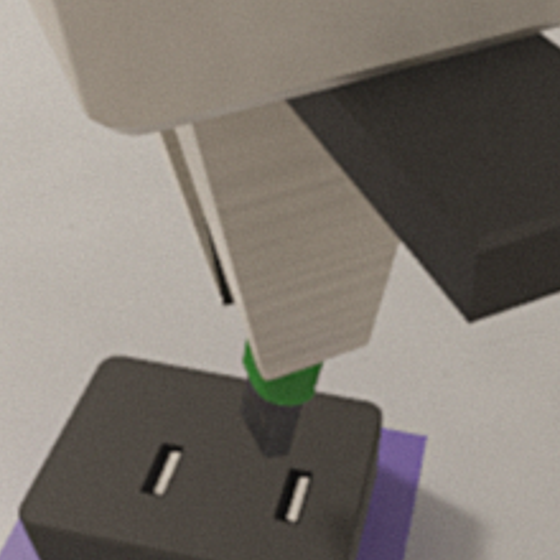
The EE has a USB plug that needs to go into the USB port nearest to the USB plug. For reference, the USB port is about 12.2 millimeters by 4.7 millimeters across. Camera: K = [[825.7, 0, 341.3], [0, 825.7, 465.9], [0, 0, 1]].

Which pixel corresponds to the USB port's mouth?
(293, 495)
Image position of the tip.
(263, 433)
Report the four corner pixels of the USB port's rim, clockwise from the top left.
(289, 467), (313, 471), (297, 524), (272, 519)
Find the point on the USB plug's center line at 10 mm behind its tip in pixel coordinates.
(274, 387)
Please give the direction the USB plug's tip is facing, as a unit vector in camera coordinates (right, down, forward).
[-0.25, 0.71, 0.65]
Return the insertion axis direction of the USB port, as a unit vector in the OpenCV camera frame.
[-0.03, 0.61, 0.79]
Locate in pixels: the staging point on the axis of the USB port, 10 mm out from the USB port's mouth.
(292, 461)
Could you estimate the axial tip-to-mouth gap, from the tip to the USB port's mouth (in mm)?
17 mm
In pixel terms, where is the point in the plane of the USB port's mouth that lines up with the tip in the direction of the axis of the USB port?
(266, 491)
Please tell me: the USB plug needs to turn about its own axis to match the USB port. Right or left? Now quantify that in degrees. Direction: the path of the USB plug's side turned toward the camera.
Left, 36°
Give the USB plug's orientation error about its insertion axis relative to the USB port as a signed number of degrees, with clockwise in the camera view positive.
-36°
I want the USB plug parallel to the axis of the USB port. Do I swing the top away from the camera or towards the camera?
Towards
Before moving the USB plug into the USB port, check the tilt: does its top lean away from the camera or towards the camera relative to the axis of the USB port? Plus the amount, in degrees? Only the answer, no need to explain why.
Away, 9°
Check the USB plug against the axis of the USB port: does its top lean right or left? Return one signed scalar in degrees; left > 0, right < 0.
-13
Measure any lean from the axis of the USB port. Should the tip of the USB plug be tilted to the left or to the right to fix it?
The tip should be tilted to the right.
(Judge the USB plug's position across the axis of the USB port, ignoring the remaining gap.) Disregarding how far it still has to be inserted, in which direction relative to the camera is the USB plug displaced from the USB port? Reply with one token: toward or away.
away
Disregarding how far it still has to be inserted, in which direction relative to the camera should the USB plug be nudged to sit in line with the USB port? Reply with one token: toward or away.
toward
